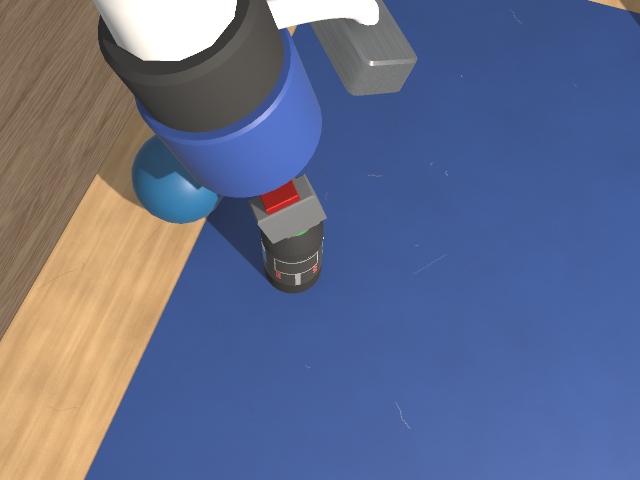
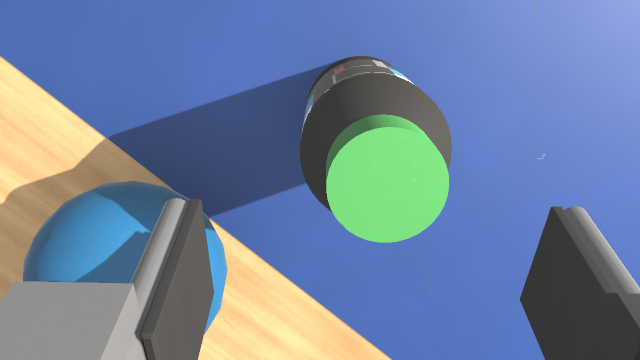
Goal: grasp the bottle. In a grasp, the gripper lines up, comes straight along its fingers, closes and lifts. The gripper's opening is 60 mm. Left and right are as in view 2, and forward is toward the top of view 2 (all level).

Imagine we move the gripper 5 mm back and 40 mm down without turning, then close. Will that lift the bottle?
Yes.
